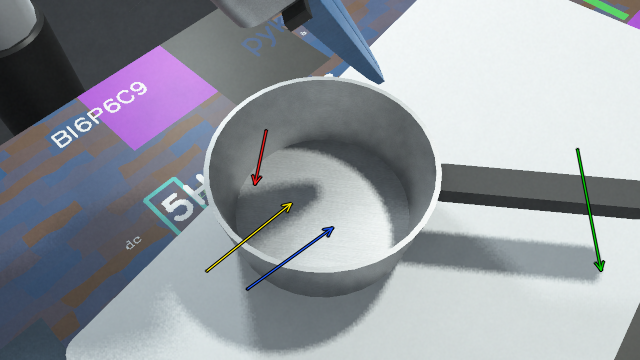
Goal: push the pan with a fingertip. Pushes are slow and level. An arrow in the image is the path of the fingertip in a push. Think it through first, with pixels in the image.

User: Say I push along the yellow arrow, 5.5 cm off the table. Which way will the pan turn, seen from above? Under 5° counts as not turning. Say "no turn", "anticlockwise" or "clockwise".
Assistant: Center of mass: (333, 195)
Path: (206, 271) to (291, 203)
Looking along the push, its line passes 0.2 cm left of the center of mass.
That leaves almost no lever to turn it.
Answer: no turn
